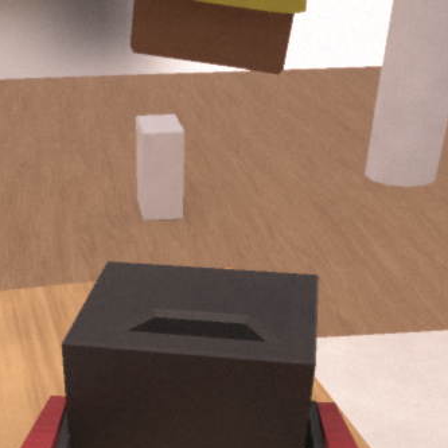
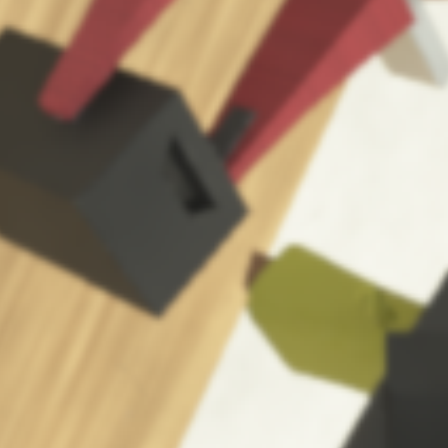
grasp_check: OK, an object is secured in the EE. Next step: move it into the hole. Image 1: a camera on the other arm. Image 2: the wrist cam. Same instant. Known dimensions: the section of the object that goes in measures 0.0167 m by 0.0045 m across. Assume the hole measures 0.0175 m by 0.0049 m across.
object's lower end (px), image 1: (207, 59)
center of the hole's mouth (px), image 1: (197, 323)
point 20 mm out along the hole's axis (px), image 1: (204, 146)
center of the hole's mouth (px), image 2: (189, 183)
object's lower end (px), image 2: (268, 297)
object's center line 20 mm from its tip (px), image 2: (367, 338)
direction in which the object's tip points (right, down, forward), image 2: [-0.72, -0.27, 0.64]
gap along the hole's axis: 26.0 mm
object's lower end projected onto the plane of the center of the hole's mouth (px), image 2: (147, 240)
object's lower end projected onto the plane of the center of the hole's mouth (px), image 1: (199, 284)

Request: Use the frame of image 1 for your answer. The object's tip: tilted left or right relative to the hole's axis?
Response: left

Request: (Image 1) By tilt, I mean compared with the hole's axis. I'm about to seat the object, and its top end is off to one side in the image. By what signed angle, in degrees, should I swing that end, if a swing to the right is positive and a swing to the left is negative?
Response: -6.5°

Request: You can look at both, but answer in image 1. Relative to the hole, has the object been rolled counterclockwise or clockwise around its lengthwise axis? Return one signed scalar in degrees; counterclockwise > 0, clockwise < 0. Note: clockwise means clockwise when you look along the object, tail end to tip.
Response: 0.9

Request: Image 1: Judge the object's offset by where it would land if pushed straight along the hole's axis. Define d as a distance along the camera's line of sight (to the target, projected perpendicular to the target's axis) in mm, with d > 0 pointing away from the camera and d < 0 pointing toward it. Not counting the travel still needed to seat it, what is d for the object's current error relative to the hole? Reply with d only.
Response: 11.2

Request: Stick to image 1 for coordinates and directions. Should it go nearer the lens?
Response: Yes
